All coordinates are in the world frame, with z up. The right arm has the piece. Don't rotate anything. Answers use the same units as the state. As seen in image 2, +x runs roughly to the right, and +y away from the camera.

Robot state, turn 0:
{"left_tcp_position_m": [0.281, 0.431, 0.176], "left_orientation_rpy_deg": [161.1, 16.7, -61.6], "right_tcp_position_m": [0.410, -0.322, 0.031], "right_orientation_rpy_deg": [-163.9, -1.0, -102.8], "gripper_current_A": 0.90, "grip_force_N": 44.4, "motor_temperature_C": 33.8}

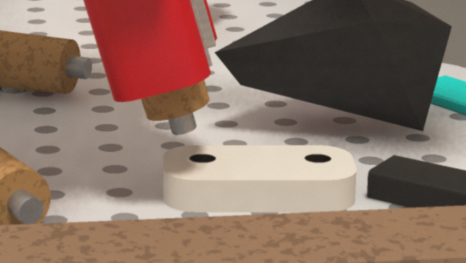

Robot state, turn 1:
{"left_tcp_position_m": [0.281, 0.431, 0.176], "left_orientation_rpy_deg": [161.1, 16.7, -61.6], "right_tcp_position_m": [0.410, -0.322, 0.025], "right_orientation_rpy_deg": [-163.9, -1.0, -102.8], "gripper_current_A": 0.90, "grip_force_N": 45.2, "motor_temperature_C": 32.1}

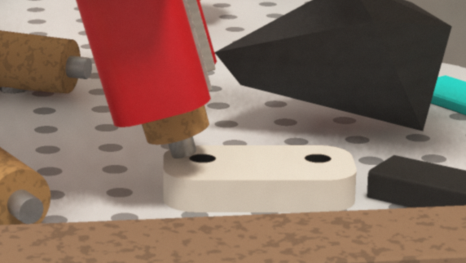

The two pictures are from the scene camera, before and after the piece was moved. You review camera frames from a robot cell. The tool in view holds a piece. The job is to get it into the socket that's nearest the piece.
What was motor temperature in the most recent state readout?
32.1 C
